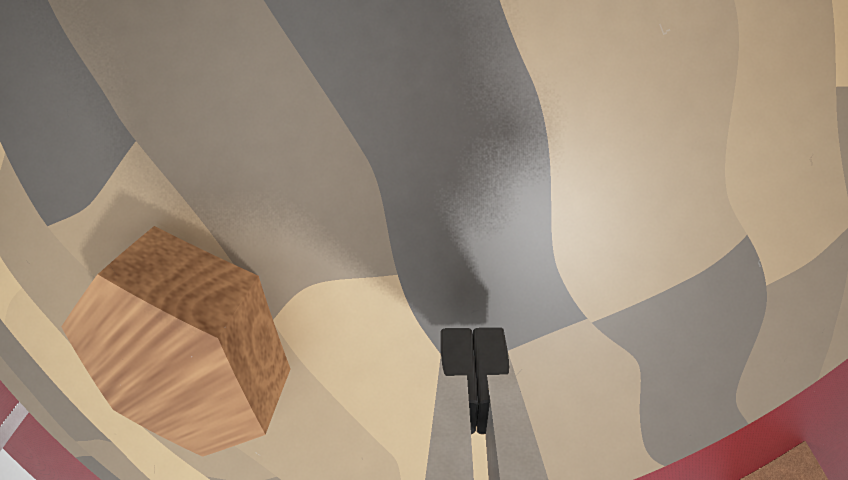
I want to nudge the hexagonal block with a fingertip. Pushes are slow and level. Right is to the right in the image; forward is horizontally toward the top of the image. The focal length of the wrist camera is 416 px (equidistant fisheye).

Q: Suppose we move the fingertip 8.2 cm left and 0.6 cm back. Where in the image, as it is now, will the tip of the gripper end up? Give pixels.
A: (219, 345)

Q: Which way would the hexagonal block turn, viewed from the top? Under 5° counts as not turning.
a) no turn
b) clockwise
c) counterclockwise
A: a
